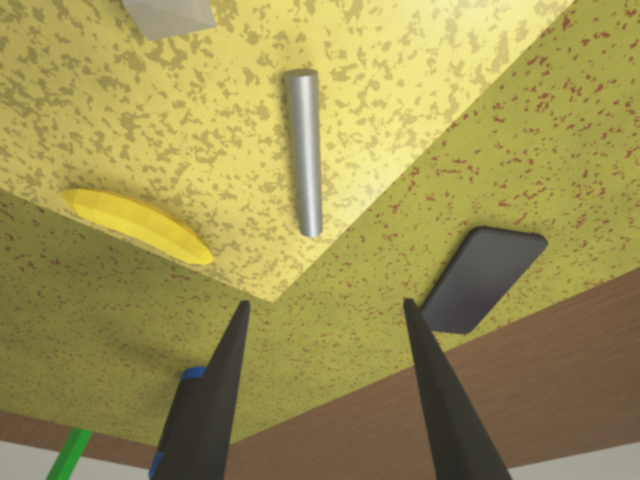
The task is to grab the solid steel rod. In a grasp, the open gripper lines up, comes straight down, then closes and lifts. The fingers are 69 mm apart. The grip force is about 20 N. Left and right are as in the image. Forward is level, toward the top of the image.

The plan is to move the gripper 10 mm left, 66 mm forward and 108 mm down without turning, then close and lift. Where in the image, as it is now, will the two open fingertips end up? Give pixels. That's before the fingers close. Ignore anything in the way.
[247, 79] and [367, 76]

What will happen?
It slips out of the fingers as they lift.

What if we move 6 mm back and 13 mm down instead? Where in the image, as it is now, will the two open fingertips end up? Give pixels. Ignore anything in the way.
[256, 290] and [396, 288]

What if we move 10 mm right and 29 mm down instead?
[279, 258] and [412, 256]
